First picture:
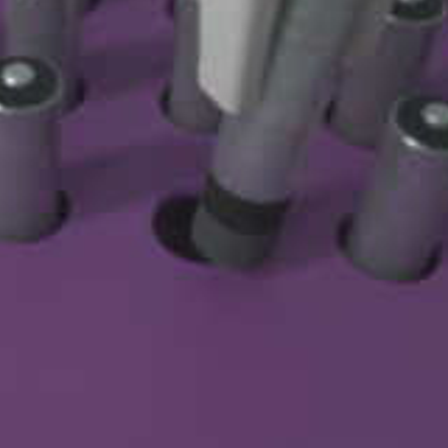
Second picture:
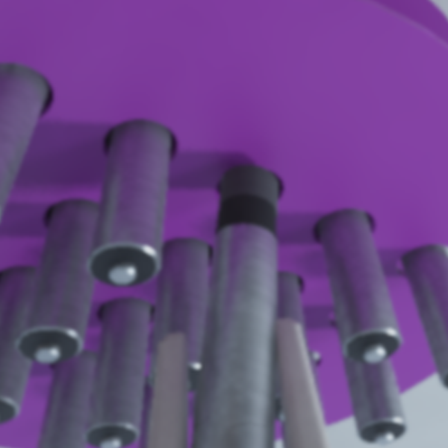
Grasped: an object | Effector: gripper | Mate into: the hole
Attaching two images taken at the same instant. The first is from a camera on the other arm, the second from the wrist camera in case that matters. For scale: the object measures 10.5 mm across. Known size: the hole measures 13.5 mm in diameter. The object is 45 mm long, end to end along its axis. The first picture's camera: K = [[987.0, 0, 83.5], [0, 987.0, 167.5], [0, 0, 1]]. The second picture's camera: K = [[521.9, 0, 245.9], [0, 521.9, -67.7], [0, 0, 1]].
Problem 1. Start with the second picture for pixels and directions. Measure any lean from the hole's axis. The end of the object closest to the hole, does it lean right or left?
It leans right.
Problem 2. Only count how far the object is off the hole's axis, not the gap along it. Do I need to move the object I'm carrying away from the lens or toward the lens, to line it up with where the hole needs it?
I need to move it away from the lens.
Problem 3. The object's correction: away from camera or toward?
Away from the camera.
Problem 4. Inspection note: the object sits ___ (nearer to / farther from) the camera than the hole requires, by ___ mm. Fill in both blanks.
Nearer to, 5.6 mm
